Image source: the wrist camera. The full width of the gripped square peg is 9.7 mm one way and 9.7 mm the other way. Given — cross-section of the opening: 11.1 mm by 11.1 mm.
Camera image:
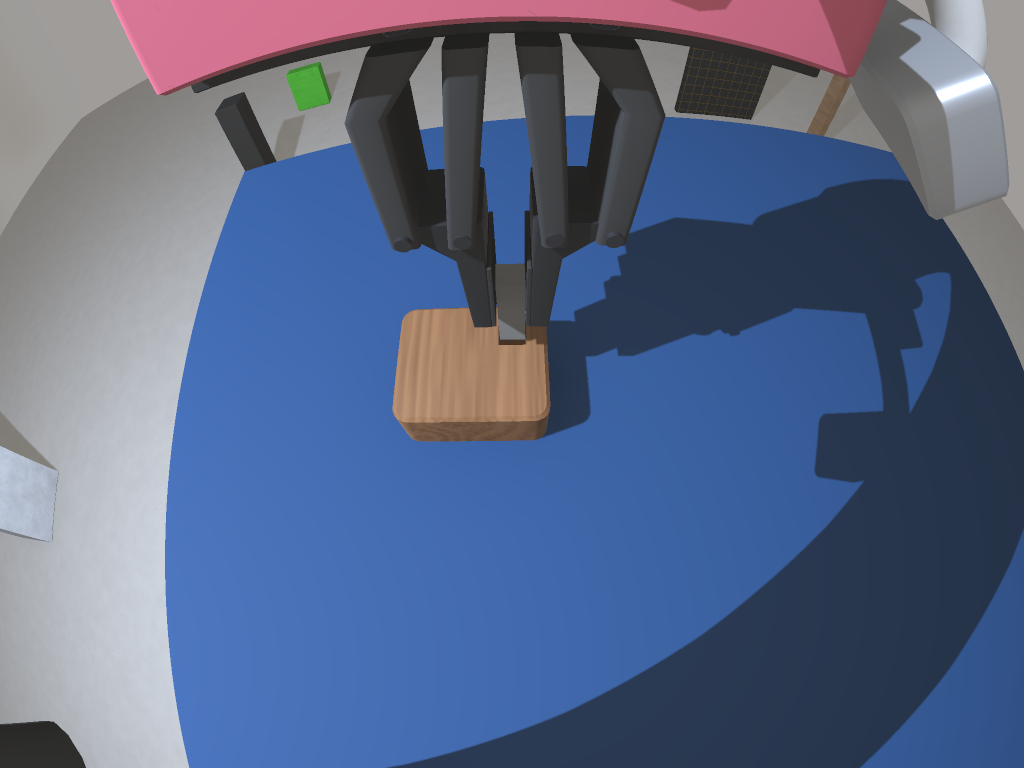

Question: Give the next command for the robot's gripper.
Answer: It's lined up and straight, so push it straight in.
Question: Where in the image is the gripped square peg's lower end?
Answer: (512, 328)
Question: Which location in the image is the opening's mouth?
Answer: (512, 332)
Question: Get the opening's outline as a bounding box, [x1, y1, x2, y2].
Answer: [498, 321, 526, 345]
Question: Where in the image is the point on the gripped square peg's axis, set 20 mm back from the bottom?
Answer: (511, 299)
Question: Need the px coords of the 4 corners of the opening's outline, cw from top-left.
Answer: (498, 321), (525, 321), (526, 344), (498, 345)
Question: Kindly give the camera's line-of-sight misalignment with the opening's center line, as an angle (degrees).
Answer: 31
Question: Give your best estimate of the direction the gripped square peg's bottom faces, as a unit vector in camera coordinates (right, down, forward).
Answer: [0.02, 0.41, 0.91]
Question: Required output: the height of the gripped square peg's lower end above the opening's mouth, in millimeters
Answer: 2.8
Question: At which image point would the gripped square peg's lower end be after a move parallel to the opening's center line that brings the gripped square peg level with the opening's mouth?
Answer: (512, 332)
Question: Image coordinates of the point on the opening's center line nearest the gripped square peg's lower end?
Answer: (512, 329)
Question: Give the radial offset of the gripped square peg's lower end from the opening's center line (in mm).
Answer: 0.2
